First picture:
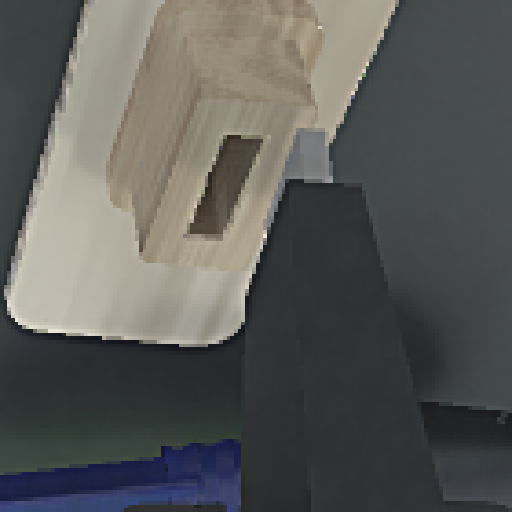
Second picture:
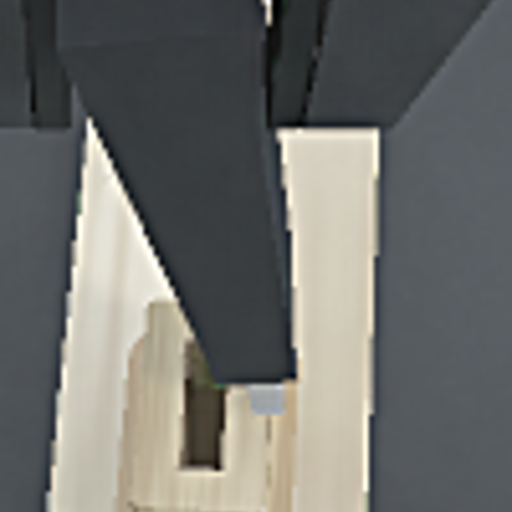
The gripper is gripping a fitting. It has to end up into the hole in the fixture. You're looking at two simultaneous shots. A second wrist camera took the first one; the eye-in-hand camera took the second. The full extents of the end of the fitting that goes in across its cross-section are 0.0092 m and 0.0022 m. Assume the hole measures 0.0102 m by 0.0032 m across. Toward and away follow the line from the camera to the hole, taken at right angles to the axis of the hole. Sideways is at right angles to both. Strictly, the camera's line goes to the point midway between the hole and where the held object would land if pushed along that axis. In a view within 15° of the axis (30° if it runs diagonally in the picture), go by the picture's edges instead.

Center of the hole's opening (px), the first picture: [224, 189]
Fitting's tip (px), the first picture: [294, 175]
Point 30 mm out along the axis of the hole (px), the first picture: [280, 446]
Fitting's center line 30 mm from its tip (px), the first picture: [318, 433]
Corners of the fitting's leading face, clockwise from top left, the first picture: [297, 128], [324, 130], [291, 219], [266, 217]
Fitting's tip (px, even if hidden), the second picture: [267, 360]
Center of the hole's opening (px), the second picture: [204, 404]
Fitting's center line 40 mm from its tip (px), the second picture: [195, 71]
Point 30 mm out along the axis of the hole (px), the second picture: [193, 214]
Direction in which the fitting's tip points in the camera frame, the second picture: [0.16, 0.39, 0.90]
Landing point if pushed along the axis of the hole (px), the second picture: [267, 368]
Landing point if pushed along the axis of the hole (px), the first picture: [291, 163]
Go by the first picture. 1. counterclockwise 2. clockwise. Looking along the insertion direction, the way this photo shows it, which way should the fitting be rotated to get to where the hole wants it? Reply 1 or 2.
2
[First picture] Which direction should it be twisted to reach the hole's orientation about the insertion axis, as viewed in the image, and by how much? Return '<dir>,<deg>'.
clockwise,4.8
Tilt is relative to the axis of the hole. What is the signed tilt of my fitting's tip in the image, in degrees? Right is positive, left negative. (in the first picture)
5.4°
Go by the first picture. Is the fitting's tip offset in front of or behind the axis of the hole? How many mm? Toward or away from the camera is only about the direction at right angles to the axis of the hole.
0 mm
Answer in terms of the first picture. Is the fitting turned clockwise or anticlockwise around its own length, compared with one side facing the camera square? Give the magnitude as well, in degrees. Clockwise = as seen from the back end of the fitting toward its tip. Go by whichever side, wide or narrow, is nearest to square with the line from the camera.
Clockwise, 20.6 deg
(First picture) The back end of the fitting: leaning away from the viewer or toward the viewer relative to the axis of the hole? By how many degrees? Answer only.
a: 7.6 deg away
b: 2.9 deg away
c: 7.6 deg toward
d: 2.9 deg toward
d
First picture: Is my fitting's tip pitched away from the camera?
Yes.
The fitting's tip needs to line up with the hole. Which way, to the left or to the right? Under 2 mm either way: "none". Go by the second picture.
Left
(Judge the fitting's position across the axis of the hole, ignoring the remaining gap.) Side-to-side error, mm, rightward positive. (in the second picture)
5 mm
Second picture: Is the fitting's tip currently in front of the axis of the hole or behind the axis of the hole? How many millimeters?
Behind, 3 mm
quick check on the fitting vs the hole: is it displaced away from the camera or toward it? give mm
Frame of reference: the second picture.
away from the camera, 3 mm
